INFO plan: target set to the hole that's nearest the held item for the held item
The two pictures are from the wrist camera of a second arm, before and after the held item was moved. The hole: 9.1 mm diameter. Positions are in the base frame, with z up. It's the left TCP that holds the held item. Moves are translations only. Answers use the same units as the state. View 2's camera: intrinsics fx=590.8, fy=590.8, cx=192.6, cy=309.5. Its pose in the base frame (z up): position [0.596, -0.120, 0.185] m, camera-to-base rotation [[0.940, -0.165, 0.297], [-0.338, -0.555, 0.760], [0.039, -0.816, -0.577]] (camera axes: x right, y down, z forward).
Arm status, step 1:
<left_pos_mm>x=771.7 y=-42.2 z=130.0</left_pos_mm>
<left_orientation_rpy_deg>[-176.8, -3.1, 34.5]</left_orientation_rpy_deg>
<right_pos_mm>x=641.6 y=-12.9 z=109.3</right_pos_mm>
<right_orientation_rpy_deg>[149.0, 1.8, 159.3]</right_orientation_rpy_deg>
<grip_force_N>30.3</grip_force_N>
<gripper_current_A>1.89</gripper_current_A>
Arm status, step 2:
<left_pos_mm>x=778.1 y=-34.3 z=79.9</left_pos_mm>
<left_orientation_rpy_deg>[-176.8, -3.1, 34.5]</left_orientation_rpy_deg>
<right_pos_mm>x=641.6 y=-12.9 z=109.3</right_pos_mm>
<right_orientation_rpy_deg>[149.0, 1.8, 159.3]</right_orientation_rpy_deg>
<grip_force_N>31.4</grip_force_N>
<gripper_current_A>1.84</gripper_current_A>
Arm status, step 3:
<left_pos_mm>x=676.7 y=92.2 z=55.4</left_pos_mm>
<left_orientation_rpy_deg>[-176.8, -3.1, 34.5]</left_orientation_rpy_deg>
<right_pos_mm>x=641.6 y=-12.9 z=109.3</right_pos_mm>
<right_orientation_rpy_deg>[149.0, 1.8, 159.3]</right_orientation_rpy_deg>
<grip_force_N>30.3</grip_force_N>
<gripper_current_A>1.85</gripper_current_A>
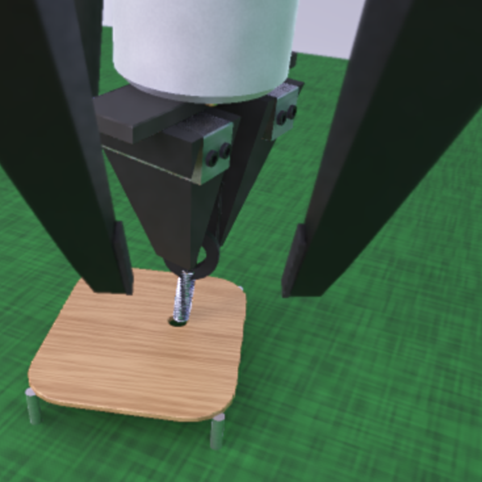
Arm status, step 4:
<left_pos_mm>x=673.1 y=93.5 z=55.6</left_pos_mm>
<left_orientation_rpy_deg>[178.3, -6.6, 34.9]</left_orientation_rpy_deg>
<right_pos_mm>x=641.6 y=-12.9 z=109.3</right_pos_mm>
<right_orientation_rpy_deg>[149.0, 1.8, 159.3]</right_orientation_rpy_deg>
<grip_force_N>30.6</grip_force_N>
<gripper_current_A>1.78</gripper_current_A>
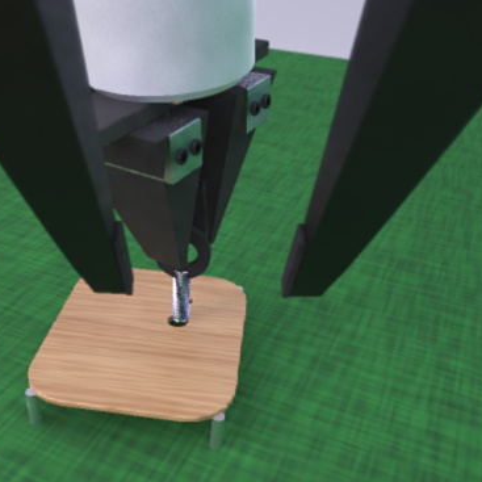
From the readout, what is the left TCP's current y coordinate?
93.5
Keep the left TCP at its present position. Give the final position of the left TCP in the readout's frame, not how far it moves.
x=673.1 y=93.5 z=55.6
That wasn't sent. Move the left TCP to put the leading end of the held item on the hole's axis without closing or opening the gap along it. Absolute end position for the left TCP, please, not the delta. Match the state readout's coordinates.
x=671.2 y=92.3 z=55.6
